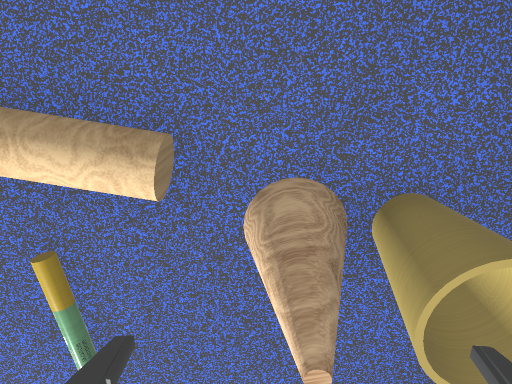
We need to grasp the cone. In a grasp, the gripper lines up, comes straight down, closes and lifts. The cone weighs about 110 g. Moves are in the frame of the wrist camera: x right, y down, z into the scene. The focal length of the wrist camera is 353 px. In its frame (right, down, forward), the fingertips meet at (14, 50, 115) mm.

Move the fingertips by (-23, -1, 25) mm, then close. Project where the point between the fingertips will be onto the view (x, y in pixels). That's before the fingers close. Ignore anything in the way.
(234, 316)

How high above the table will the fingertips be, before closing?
104 mm

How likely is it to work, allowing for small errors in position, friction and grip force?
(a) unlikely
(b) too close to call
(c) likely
a

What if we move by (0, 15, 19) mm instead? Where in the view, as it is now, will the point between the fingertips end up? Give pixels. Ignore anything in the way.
(293, 362)

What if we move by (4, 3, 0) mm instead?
(310, 353)

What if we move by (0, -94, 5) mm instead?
(297, 62)

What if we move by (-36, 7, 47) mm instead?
(209, 316)
